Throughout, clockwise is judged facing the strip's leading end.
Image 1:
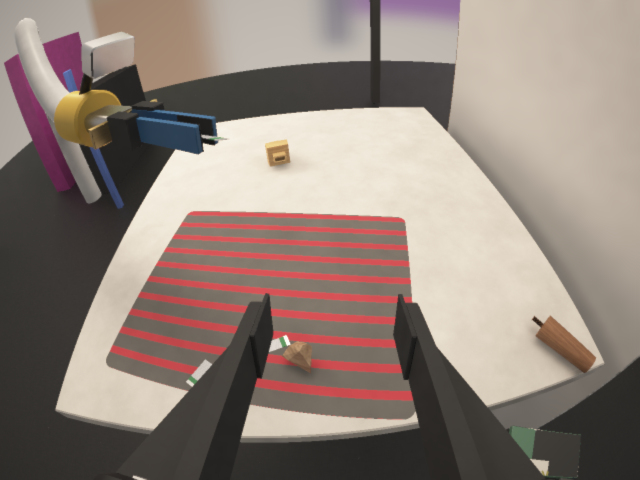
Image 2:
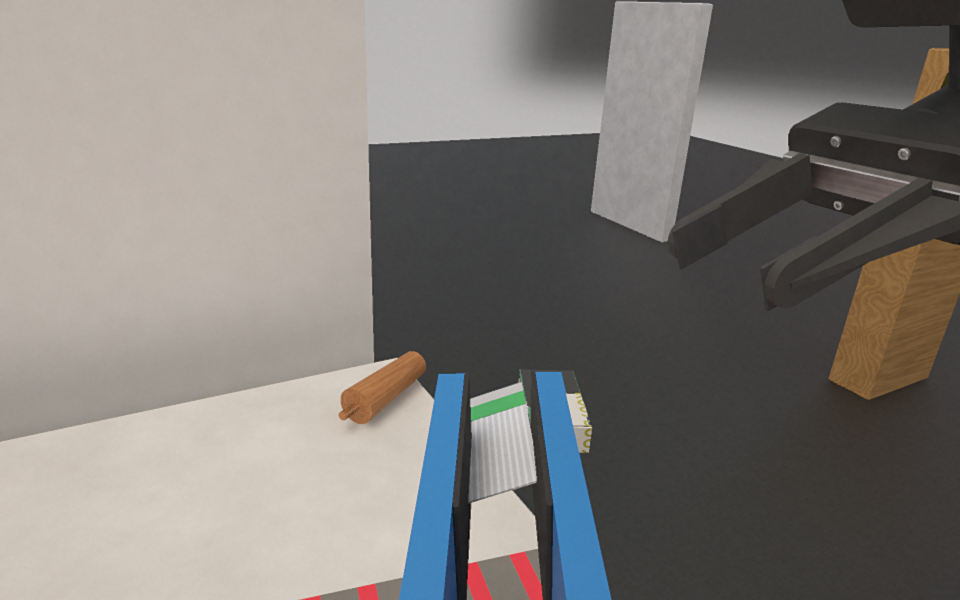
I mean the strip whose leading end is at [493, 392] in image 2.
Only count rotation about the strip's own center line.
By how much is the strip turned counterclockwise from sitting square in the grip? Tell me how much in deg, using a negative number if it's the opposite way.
-18
